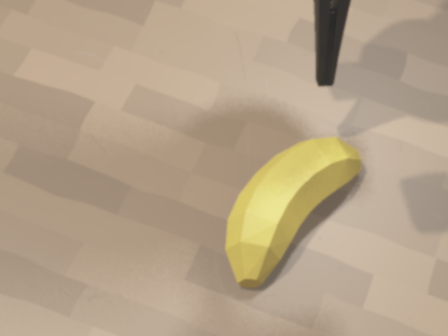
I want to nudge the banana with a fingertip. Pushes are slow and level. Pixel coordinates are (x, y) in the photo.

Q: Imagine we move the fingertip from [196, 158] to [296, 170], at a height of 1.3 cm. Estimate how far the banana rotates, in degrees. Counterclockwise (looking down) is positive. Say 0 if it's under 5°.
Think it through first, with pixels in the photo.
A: In the photo, it goes mostly right.
The center of mass is at [287, 197].
The push's line passes above the center of mass.
Pushing right, above the center of mass, turns it clockwise.
Answer: -23
